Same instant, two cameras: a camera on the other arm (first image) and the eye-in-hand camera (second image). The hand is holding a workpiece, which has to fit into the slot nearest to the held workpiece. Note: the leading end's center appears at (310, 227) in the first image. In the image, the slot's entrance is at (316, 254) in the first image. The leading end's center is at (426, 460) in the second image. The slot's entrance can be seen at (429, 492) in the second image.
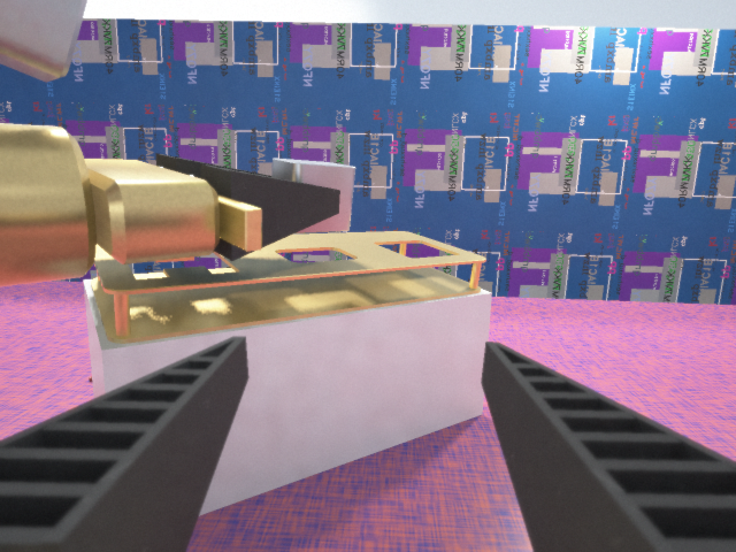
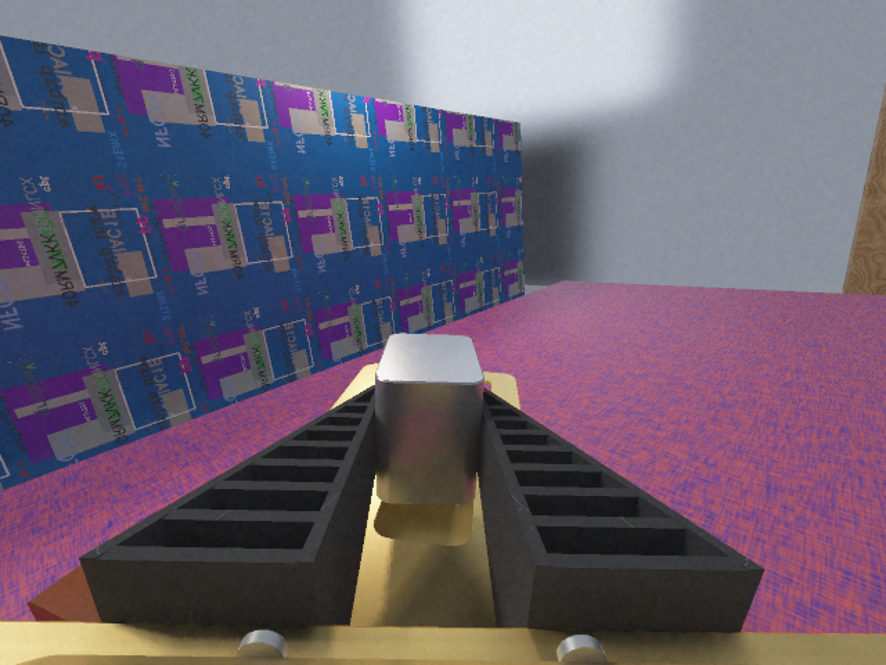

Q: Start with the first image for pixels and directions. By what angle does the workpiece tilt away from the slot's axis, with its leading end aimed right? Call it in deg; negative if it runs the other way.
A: -1

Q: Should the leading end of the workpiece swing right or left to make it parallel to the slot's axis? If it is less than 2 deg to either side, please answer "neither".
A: neither

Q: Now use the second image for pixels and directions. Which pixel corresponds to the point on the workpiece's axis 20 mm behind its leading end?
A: (428, 397)

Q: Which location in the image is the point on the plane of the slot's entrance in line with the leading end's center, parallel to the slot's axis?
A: (425, 502)

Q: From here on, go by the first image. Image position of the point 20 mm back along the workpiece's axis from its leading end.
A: (313, 188)

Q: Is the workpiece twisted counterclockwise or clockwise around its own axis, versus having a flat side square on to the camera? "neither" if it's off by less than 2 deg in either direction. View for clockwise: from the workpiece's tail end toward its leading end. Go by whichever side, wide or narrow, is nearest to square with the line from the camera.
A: counterclockwise

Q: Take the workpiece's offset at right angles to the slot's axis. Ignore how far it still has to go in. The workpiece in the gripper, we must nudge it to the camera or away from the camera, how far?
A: Away from the camera, 1.7 mm.

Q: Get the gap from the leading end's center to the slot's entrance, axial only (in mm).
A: 14.5

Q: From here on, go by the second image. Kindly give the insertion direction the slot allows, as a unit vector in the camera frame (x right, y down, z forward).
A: [-0.03, 0.95, 0.30]

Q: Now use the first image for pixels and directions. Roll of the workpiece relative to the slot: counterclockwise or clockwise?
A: counterclockwise

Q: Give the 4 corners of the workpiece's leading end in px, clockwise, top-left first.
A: (265, 223), (324, 221), (352, 231), (292, 233)

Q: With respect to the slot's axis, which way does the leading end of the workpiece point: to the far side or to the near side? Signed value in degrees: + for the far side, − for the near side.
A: 0

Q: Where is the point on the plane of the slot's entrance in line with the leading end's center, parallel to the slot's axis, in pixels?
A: (308, 254)

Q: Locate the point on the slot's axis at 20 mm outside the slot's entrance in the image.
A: (319, 216)
